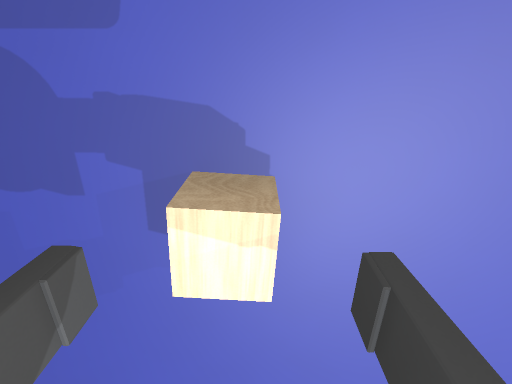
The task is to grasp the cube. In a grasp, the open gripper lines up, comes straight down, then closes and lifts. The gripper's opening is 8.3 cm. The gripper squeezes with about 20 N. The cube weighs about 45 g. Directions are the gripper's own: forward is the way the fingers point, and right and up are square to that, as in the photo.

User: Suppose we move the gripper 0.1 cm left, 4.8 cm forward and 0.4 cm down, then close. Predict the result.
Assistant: It's held firmly, and lifts cleanly.

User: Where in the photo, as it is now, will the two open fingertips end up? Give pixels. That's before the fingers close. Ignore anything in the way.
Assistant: (148, 217) and (319, 220)
